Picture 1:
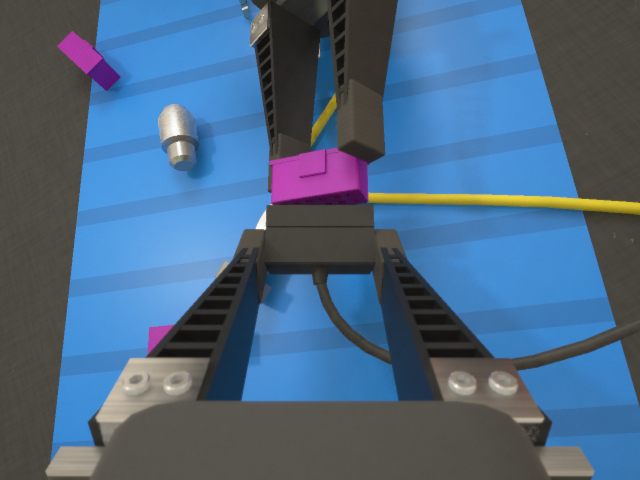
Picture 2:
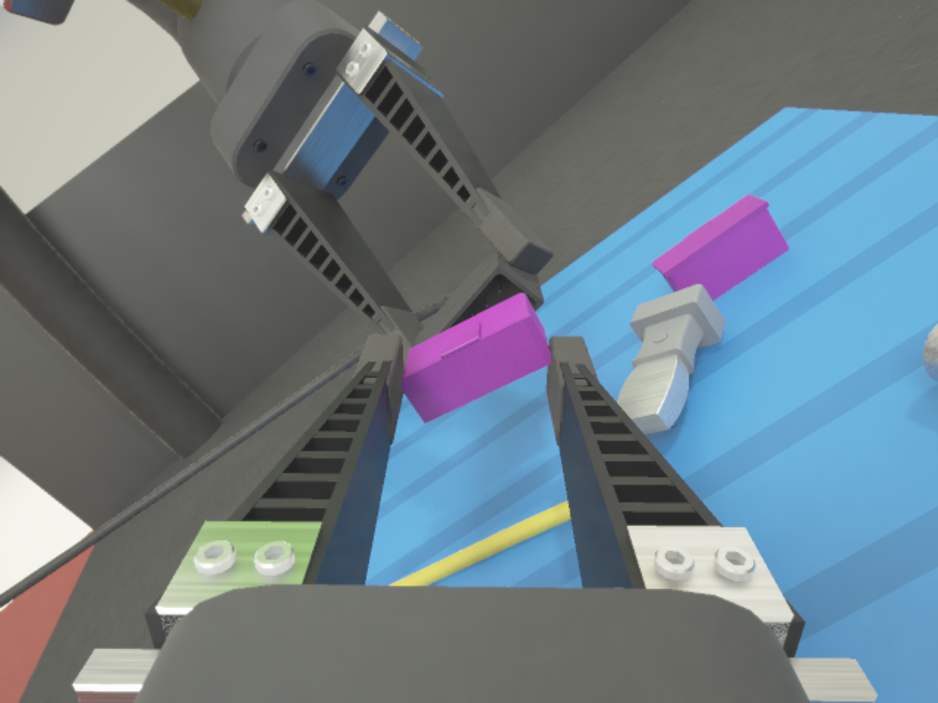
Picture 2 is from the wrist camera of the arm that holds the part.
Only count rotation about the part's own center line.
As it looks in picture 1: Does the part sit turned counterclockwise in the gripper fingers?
No
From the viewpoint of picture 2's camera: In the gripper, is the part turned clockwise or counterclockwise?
Counterclockwise
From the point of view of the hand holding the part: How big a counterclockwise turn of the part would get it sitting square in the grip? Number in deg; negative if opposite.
-29
